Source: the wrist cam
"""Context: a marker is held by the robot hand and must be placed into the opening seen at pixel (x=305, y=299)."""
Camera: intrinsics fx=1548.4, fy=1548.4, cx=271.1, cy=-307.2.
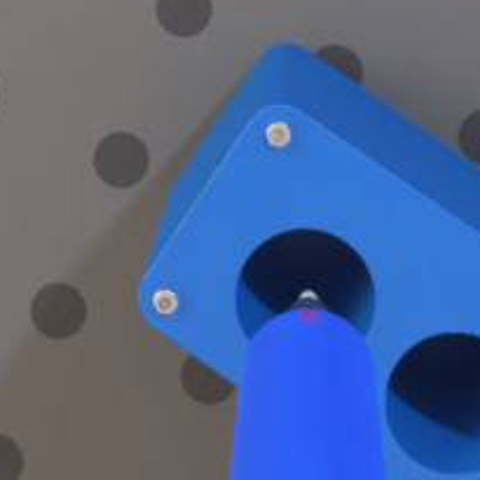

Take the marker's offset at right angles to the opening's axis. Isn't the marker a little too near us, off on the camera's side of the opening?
Yes

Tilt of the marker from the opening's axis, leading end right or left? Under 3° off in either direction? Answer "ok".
ok

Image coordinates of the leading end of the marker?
(308, 296)

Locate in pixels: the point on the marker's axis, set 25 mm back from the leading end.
(308, 367)

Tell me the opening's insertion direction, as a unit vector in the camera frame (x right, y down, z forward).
[0.03, 0.02, 1.00]

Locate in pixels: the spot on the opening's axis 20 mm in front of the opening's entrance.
(304, 344)

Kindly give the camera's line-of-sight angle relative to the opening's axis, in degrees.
20

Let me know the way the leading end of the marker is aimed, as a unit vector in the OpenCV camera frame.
[0.03, 0.01, 1.00]

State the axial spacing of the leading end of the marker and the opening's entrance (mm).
43.8

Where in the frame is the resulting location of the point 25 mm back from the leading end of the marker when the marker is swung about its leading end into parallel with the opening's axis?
(307, 365)

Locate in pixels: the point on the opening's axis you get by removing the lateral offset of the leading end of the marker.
(302, 407)
